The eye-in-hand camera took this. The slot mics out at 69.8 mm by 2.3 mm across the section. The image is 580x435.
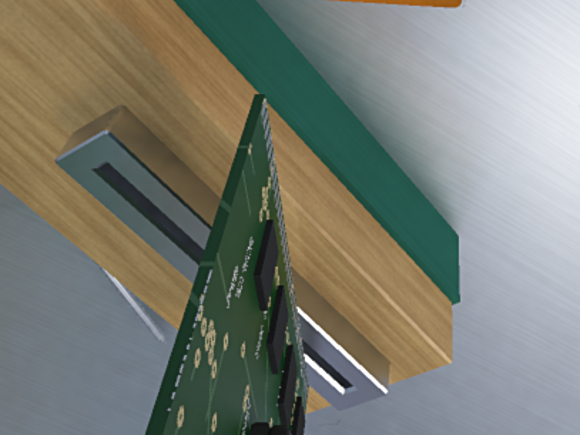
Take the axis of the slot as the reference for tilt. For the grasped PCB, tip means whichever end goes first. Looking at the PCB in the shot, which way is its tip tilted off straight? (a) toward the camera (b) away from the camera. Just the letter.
b

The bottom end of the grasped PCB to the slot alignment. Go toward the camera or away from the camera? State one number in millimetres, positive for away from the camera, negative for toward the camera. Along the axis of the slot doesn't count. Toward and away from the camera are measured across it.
13.9

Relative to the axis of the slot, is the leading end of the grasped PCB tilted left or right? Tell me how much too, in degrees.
left, 1°

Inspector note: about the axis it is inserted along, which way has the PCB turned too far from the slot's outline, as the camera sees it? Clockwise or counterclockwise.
clockwise

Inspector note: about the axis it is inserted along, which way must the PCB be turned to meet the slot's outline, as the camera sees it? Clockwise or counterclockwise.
counterclockwise
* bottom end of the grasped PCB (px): (285, 258)
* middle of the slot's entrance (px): (237, 290)
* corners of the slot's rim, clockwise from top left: (99, 172), (109, 167), (351, 387), (342, 390)
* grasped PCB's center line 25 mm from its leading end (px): (259, 394)
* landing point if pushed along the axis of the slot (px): (287, 248)
